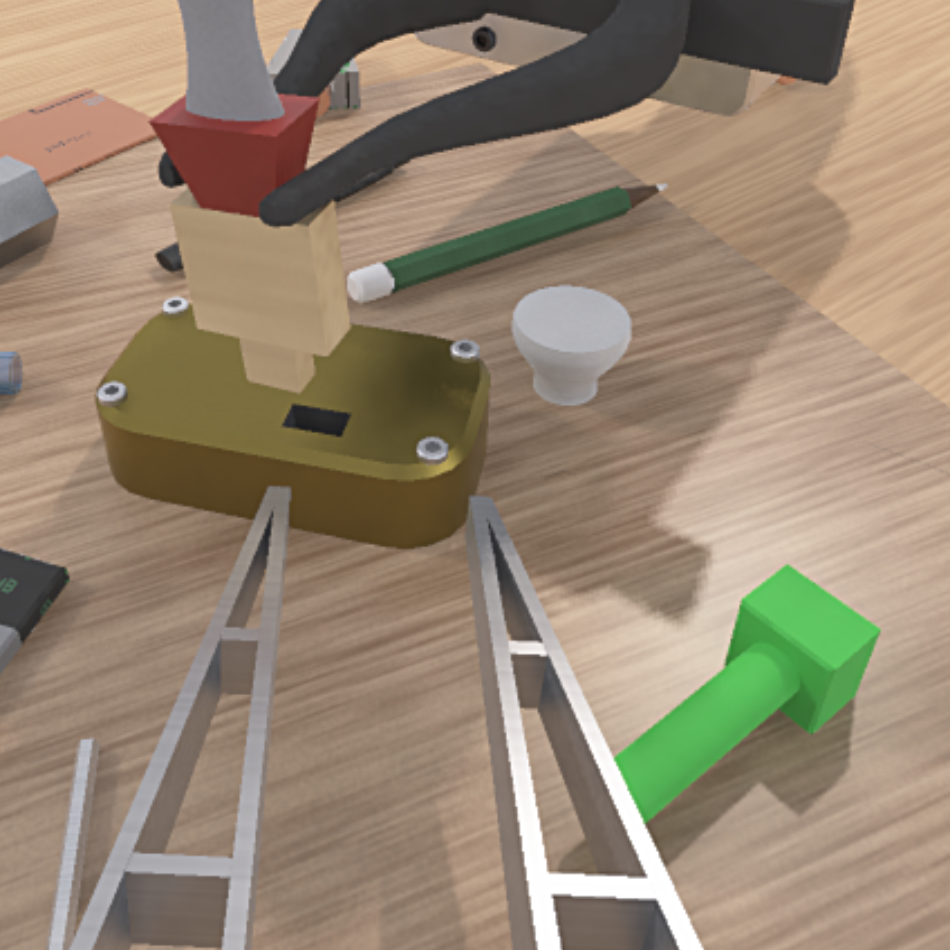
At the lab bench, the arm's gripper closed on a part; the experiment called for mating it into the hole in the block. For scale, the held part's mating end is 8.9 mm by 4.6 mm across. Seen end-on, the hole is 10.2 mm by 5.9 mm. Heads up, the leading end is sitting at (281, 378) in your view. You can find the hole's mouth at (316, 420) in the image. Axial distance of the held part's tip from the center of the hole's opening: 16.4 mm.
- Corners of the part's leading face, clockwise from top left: (264, 363), (314, 375), (299, 393), (249, 381)
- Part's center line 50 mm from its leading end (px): (224, 52)
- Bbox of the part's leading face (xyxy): [249, 363, 314, 393]
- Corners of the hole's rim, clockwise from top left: (292, 403), (351, 413), (341, 437), (281, 426)
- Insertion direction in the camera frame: [0.04, 0.82, 0.57]
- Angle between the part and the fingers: 92°
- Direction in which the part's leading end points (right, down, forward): [0.12, 0.83, 0.55]
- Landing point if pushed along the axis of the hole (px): (288, 460)
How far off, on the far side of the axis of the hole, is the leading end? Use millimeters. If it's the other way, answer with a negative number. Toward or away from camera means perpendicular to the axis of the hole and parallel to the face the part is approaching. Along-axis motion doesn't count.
-9
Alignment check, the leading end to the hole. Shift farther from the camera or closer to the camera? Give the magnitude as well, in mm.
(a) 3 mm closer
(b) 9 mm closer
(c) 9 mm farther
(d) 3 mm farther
c
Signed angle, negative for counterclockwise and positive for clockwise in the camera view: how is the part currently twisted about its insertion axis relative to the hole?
10°
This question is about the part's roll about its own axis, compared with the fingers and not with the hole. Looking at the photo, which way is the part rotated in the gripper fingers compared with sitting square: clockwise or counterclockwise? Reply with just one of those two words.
counterclockwise
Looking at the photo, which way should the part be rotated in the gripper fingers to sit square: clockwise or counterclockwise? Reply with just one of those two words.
clockwise
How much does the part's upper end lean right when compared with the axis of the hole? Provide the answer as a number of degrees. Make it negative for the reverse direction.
-4
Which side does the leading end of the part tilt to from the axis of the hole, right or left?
Right
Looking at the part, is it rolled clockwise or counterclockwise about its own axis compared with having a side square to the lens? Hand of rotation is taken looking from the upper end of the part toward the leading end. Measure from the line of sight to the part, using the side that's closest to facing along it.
Clockwise
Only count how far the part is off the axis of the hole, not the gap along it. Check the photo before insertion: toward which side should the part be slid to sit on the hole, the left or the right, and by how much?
The right, 5 mm
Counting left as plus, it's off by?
5 mm
